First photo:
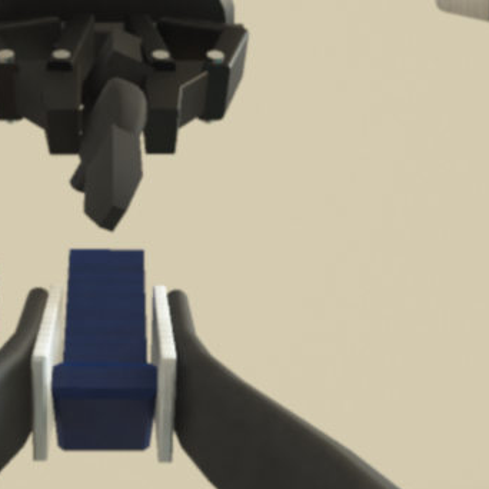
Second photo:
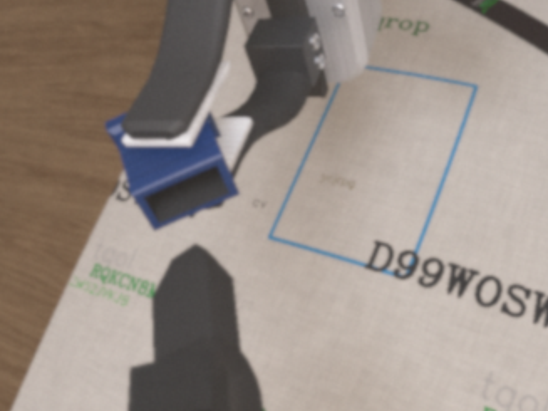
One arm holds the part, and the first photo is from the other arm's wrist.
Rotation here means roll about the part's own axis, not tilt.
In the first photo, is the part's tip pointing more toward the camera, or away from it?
toward
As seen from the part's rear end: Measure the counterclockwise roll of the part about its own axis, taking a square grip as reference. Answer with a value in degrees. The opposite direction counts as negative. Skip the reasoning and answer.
25.7
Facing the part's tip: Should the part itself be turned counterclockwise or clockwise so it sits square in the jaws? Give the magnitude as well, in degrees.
counterclockwise, 25.7 degrees
